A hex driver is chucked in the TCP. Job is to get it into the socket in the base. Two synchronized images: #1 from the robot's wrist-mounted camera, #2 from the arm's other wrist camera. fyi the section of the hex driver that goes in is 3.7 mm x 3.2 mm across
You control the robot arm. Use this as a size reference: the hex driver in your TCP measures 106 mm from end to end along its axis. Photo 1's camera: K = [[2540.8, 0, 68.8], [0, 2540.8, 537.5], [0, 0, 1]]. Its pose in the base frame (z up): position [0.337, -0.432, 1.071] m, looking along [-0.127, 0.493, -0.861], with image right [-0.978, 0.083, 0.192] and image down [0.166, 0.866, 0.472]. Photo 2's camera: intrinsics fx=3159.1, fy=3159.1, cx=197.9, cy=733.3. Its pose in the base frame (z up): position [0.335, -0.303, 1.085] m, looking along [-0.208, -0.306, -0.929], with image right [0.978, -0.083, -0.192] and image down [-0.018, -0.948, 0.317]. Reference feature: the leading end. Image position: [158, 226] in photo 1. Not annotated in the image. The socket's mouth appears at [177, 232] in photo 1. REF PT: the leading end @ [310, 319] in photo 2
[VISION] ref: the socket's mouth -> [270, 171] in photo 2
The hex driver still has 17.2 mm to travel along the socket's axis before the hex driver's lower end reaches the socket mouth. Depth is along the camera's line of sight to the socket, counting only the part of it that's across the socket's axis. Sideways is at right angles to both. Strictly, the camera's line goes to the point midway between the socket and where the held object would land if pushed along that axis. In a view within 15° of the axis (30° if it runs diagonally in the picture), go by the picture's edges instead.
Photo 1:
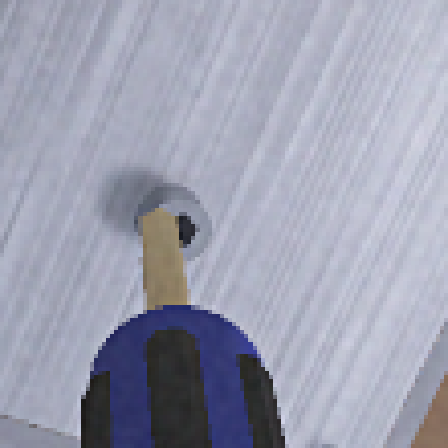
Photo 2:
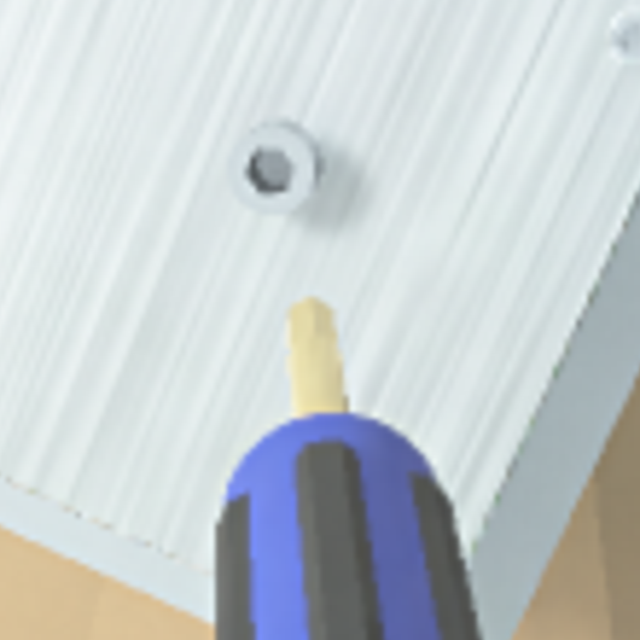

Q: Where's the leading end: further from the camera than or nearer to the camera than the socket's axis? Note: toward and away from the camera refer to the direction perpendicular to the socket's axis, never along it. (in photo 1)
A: Nearer
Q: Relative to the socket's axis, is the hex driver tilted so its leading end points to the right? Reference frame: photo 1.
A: Yes
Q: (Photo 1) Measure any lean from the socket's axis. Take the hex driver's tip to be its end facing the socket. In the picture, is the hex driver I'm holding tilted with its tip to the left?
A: No
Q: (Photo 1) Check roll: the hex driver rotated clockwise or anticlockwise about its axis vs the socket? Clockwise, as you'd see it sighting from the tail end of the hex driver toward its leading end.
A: Anticlockwise
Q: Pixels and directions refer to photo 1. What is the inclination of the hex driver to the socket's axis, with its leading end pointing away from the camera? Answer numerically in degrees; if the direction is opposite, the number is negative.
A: +10
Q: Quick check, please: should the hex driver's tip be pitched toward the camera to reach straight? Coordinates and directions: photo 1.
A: Yes
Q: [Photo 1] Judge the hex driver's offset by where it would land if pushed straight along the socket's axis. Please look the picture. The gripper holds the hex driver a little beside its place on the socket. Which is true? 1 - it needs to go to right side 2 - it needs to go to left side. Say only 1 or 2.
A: 1
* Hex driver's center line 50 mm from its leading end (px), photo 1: [181, 430]
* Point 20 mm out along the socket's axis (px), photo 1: [228, 313]
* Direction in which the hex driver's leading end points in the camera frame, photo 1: [0.00, -0.40, 0.92]
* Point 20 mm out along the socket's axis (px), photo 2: [221, 214]
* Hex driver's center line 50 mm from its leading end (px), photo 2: [339, 568]
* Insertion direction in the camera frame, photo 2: [0.19, -0.32, 0.93]
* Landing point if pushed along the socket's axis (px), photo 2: [346, 275]
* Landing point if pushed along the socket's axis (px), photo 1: [118, 159]
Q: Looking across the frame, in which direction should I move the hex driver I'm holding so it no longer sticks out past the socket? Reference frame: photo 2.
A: To the left.
